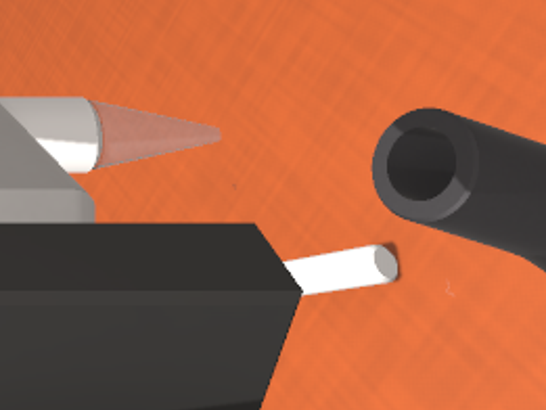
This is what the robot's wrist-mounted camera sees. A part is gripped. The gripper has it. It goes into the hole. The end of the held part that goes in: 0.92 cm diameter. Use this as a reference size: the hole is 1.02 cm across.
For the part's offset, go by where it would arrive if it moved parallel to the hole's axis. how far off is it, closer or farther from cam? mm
farther, 6 mm
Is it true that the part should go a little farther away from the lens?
No
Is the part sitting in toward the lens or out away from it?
out
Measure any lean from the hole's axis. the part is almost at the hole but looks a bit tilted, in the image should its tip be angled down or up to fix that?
its tip should be angled down.
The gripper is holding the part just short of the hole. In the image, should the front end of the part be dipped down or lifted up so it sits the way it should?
down
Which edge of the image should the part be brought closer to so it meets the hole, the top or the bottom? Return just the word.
top
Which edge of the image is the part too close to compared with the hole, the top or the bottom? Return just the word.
bottom
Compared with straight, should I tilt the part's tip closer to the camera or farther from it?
Farther from the camera.
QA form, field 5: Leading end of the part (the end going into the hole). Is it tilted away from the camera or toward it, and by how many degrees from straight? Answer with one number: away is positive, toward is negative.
-10.6°
